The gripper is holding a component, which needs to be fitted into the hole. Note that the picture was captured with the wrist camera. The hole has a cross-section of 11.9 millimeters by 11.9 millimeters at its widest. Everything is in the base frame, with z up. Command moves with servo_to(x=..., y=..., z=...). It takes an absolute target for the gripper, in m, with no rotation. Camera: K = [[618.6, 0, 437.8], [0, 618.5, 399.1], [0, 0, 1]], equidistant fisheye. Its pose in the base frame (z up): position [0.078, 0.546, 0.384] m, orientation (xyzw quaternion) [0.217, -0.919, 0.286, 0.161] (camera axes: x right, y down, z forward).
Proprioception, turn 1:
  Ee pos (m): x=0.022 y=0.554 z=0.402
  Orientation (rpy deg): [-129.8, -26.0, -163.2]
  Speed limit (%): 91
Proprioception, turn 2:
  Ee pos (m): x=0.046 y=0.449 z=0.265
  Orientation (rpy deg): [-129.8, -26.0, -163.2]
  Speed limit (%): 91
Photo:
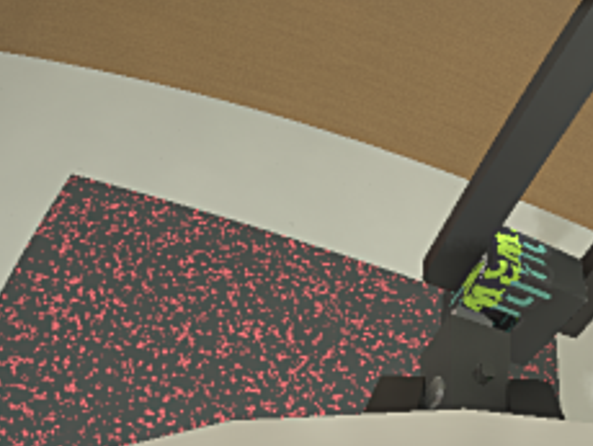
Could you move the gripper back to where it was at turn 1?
servo_to(x=0.022, y=0.554, z=0.402)

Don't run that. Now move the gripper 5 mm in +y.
servo_to(x=0.046, y=0.454, z=0.265)

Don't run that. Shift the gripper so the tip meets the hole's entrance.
servo_to(x=0.038, y=0.445, z=0.265)

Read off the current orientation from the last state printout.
[-129.8, -26.0, -163.2]
